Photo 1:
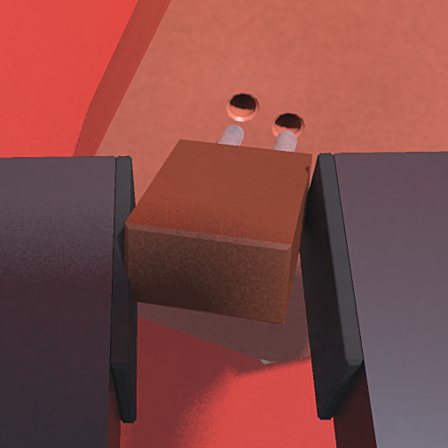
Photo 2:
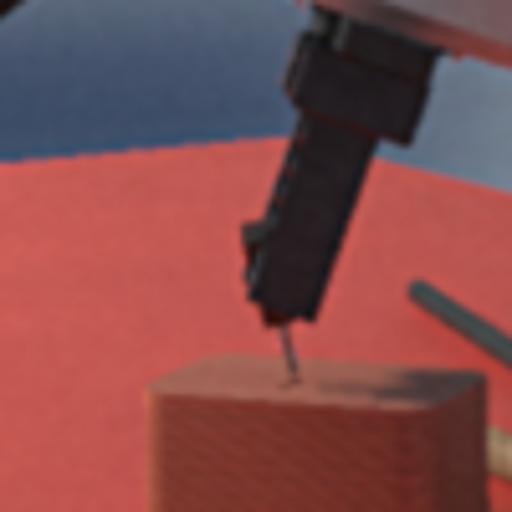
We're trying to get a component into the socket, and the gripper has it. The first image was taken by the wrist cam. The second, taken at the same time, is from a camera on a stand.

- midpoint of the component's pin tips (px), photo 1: [260, 137]
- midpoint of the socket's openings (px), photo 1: [265, 117]
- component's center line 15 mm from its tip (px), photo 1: [234, 201]
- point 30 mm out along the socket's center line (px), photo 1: [280, 347]
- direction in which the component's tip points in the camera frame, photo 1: [0.23, -0.38, 0.90]
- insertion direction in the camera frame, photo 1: [0.05, -0.59, 0.81]
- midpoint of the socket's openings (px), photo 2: [291, 384]
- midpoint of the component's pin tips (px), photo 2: [292, 367]
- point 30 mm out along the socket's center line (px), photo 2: [288, 219]
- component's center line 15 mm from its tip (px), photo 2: [272, 291]
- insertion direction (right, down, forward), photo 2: [0.02, 1.00, 0.04]
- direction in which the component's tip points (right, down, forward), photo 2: [0.24, 0.94, 0.22]
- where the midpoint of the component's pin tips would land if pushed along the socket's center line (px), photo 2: [293, 385]
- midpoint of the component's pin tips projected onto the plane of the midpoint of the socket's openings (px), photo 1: [259, 119]
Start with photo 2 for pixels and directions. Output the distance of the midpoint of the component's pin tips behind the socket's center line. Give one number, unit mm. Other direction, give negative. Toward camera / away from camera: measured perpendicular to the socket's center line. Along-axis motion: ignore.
-0.6
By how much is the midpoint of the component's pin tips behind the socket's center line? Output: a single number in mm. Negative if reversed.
-0.6
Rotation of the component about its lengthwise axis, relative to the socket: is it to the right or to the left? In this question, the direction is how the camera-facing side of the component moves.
right
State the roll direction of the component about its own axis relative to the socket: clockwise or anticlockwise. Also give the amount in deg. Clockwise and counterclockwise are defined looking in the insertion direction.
anticlockwise, 24.8 degrees
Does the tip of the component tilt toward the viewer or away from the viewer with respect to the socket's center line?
away
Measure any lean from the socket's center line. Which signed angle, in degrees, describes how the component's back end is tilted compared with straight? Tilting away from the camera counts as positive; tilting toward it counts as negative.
-11.0°
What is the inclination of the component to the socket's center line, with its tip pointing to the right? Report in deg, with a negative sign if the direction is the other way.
12.6
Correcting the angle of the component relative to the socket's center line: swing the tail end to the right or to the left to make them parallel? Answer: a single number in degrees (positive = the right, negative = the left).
12.6
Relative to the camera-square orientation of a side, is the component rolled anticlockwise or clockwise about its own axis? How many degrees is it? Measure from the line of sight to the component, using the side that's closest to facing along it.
Unclear from this view: somewhere between 43.0 degrees clockwise and 17.0 degrees anticlockwise. A closer look or another angle would help.
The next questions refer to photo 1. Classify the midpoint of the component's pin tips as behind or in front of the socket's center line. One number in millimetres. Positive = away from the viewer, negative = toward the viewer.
0.2
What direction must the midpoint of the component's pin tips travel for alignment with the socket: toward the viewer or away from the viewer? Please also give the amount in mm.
toward, 0.2 mm
